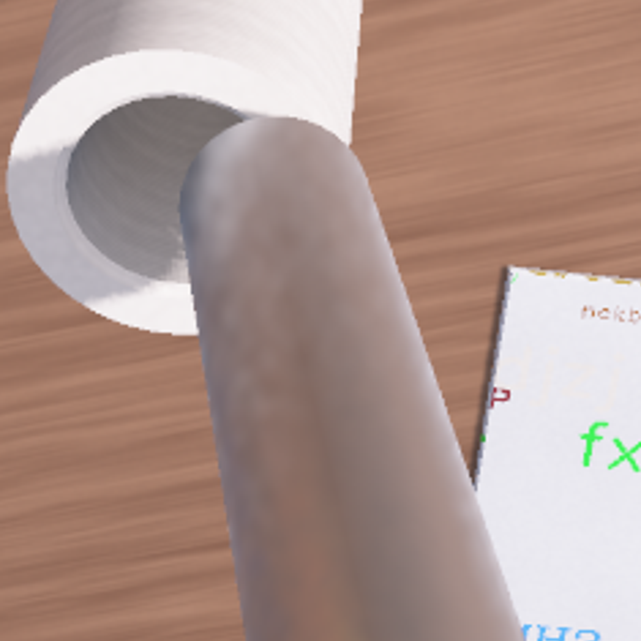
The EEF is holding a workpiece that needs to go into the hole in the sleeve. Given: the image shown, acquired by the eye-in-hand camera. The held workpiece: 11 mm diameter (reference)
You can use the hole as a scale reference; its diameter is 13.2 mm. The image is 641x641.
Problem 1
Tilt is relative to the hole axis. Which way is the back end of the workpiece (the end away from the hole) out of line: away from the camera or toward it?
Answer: Toward it
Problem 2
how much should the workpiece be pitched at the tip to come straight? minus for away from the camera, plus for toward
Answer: +11°
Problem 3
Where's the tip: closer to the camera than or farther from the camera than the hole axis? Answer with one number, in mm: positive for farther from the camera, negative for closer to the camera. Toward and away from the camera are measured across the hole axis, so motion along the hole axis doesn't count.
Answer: -2.6
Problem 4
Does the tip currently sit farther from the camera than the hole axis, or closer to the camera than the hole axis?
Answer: Closer
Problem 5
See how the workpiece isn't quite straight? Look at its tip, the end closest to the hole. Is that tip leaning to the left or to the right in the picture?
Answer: Left
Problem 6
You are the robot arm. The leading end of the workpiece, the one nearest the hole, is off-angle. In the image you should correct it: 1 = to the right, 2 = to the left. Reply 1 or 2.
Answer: 1
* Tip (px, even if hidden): (272, 195)
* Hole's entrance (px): (175, 198)
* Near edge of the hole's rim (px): (189, 103)
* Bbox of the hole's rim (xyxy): [64, 101, 287, 289]
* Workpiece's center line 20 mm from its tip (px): (310, 348)
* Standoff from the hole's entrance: 2.0 mm
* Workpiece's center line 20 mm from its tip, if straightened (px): (244, 406)
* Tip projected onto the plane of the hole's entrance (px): (274, 176)
